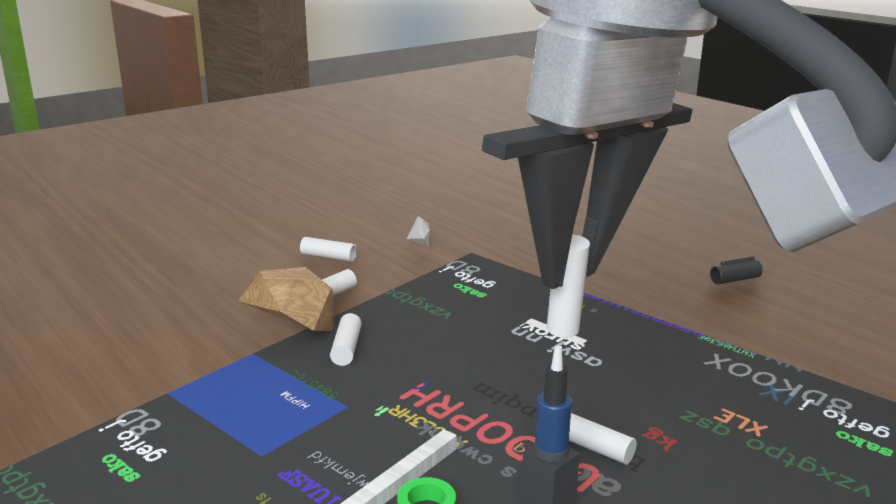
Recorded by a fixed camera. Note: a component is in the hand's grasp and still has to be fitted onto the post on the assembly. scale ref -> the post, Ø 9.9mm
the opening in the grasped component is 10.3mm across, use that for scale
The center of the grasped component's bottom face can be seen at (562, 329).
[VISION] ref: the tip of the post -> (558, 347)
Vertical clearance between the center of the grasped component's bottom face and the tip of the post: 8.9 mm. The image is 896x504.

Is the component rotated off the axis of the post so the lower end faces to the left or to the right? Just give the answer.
Left
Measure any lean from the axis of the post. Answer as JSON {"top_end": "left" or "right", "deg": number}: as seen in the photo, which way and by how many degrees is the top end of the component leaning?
{"top_end": "right", "deg": 2}
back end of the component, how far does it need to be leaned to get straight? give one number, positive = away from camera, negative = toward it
+5°
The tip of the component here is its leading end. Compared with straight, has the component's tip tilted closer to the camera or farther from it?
Farther from the camera.
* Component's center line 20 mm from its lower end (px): (567, 287)
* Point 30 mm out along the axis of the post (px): (562, 282)
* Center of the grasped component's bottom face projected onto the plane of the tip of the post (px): (561, 347)
